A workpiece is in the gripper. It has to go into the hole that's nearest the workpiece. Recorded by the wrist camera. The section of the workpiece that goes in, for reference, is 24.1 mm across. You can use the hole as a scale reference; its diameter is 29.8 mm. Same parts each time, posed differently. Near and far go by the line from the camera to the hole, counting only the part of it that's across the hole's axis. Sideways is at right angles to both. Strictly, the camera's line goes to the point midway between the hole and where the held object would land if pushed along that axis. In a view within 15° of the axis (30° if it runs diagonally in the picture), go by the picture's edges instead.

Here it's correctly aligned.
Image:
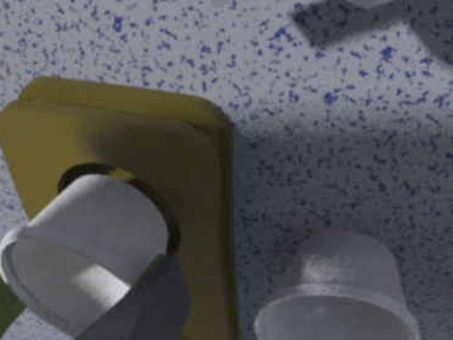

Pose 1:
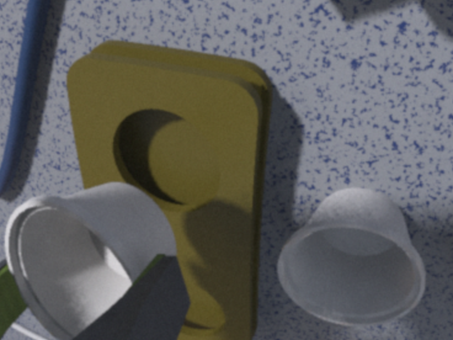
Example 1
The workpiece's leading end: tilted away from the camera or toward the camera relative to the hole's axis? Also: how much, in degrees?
Away, 7°
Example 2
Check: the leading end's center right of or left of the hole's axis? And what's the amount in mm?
Right, 3 mm
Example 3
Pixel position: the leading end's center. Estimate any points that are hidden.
(129,235)
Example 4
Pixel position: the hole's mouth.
(164,164)

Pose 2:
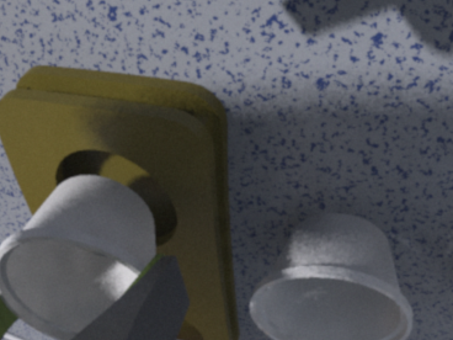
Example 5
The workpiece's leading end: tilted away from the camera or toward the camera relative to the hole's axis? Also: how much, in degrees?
Away, 9°
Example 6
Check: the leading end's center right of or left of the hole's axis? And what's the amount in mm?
Left, 1 mm
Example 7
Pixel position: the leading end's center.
(101,219)
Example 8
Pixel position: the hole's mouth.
(114,203)

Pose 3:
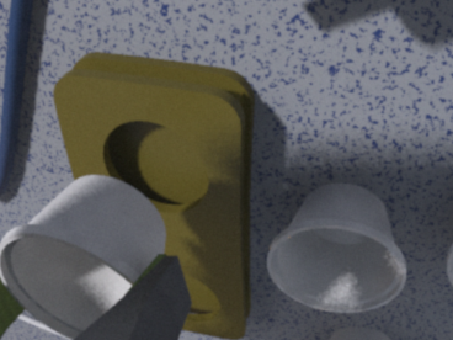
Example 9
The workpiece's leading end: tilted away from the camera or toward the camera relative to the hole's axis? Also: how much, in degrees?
Away, 2°
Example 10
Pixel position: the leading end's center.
(114,219)
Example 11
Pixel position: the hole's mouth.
(153,170)

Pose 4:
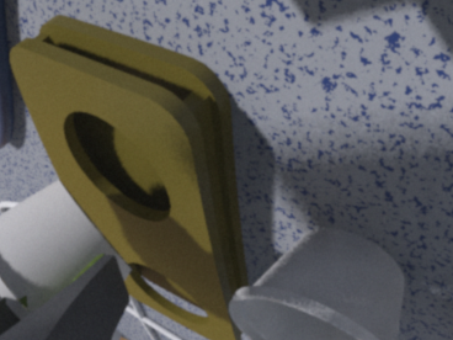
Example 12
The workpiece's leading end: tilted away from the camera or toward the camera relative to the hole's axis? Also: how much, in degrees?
Toward, 18°
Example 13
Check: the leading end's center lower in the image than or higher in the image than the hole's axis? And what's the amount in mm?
Lower, 4 mm
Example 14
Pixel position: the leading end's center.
(94,225)
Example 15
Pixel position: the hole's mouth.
(114,170)

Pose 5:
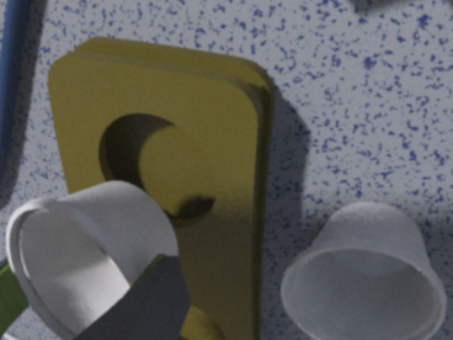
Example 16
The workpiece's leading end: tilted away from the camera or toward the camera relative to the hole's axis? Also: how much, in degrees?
Away, 4°
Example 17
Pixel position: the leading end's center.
(130,233)
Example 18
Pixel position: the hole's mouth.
(154,174)

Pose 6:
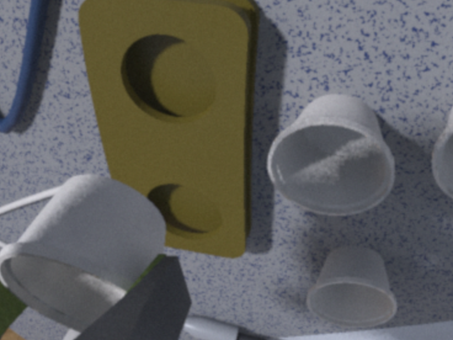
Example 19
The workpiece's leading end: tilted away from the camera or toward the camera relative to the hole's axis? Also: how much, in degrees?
Toward, 4°
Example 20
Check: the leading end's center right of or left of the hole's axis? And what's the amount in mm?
Right, 5 mm
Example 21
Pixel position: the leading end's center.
(112,213)
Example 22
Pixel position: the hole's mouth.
(167,81)

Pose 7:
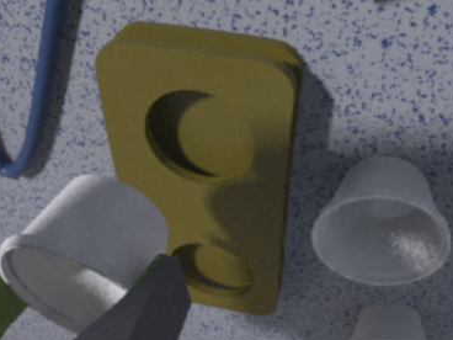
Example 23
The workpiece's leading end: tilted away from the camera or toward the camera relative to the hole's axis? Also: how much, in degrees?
Toward, 2°
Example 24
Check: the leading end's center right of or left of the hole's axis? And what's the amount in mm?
Left, 9 mm
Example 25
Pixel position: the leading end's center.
(115,216)
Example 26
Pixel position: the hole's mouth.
(197,140)
